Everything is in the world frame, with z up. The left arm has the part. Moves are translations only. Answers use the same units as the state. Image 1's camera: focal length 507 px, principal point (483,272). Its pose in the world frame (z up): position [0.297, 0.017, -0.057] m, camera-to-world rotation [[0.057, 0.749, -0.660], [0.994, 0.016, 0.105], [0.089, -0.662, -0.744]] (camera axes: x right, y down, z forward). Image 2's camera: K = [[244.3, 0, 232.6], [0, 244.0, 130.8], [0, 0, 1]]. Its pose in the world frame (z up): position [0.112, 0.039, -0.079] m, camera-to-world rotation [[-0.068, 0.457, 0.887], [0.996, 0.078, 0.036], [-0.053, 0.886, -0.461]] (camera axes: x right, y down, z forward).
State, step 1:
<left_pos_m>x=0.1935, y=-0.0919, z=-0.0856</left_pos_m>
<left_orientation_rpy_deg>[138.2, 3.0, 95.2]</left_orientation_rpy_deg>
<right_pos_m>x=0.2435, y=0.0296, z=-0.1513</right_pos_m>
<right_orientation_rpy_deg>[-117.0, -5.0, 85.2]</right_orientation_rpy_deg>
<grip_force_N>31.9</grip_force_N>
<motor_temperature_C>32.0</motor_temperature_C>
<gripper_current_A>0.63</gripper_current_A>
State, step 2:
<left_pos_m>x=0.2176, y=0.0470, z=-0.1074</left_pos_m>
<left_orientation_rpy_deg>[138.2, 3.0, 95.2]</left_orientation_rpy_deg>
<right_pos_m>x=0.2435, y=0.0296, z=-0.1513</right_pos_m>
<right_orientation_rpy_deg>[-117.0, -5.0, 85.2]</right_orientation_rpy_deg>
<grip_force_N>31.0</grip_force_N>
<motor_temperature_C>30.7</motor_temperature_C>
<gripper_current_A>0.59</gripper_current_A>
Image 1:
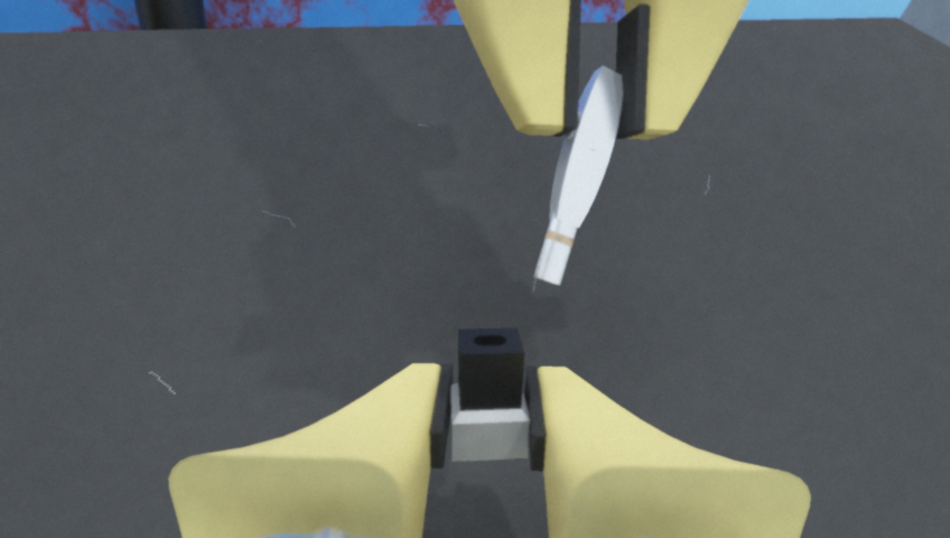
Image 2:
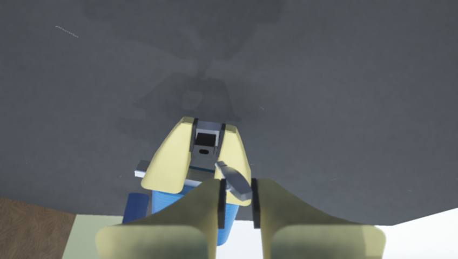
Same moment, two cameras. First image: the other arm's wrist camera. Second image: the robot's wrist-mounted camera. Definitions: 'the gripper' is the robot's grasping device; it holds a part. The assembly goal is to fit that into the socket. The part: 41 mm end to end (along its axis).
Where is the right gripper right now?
x=0.2435, y=0.0296, z=-0.1513
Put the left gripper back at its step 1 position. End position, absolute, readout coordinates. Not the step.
x=0.1935, y=-0.0919, z=-0.0856
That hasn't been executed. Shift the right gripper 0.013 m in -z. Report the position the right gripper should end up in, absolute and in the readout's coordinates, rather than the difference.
x=0.2435, y=0.0296, z=-0.1643
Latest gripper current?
0.59 A
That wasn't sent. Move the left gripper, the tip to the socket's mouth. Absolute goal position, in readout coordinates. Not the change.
x=0.2243, y=0.0372, z=-0.1163
